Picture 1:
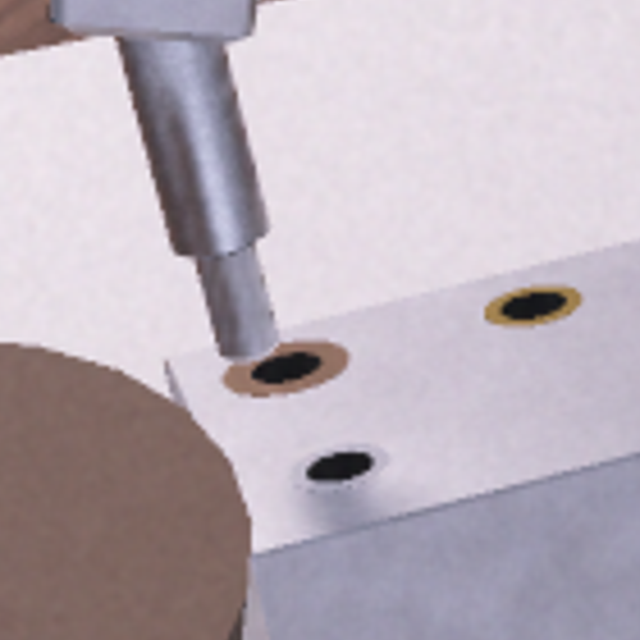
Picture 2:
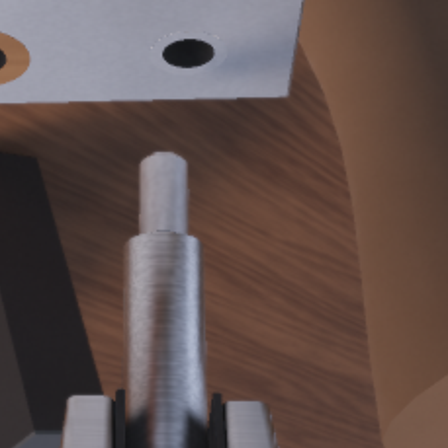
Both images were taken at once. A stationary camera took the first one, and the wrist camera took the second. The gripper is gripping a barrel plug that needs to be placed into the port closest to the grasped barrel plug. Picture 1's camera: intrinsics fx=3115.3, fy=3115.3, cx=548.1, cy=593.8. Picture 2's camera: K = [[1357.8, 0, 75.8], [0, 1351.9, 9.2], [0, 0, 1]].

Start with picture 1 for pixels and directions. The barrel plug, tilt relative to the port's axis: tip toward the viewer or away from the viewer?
toward
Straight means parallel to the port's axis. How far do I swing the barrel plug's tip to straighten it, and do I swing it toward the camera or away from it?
2°, away from the camera
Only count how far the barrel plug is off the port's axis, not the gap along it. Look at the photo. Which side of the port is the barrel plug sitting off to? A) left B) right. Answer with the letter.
A
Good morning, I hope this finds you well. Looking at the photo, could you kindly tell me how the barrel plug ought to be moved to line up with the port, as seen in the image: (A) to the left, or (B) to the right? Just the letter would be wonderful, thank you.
B
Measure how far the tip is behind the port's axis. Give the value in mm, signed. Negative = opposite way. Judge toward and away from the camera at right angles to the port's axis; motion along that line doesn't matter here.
2.6
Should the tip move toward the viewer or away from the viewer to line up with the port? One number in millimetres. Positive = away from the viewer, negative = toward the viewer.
-2.6
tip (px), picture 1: (251, 354)
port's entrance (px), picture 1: (339, 467)
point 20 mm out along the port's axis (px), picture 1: (296, 258)
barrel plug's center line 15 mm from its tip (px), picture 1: (209, 193)
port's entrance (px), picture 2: (188, 53)
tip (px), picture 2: (163, 159)
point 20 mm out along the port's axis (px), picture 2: (197, 207)
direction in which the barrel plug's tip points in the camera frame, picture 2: [0.03, -0.83, 0.55]
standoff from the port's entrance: 11.1 mm
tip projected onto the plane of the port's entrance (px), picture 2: (160, 78)
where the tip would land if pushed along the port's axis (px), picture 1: (276, 468)
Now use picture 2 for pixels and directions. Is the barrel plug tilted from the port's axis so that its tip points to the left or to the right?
right
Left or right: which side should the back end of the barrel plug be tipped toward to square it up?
Right
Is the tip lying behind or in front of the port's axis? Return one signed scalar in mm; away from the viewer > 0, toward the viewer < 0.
5.0
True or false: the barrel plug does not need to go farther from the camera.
True
